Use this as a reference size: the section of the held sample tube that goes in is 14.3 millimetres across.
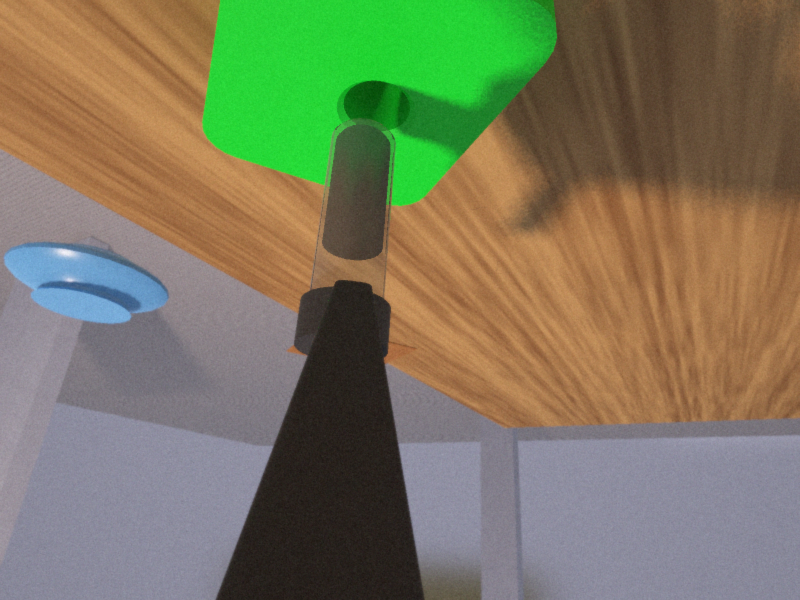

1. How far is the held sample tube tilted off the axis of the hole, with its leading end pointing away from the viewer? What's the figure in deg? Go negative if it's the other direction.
0
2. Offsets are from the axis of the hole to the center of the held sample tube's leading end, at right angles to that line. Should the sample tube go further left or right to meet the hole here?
right
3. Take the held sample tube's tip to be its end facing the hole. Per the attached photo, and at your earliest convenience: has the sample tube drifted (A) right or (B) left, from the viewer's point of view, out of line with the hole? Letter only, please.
B
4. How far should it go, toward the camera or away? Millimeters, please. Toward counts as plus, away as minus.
-2.9 mm
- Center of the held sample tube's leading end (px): x=364, y=139
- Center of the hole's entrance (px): x=376, y=112
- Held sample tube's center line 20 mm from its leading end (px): x=355, y=215
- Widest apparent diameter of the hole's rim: 67 px
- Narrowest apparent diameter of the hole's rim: 49 px
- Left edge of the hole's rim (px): x=343, y=107
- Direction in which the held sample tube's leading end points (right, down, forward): [0.06, -0.91, 0.40]
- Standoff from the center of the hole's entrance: 11.2 mm
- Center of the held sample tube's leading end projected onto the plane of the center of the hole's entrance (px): x=368, y=101
